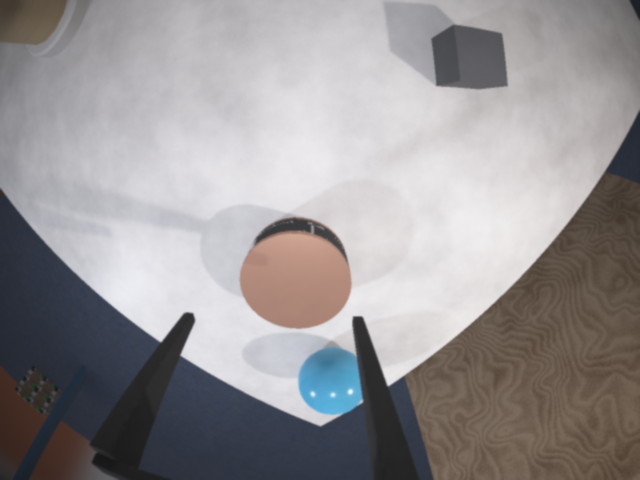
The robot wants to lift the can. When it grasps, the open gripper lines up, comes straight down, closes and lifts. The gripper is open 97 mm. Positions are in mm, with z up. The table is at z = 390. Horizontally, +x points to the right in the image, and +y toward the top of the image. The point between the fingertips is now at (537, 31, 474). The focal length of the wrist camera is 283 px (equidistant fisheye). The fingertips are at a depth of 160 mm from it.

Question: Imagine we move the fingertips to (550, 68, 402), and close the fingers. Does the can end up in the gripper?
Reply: No

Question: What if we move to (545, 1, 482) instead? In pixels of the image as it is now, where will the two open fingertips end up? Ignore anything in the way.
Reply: (213, 359) and (362, 362)

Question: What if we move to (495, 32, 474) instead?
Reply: (140, 310) and (280, 319)

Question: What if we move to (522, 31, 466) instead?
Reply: (179, 307) and (326, 311)

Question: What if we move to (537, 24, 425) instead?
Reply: (218, 284) and (344, 285)
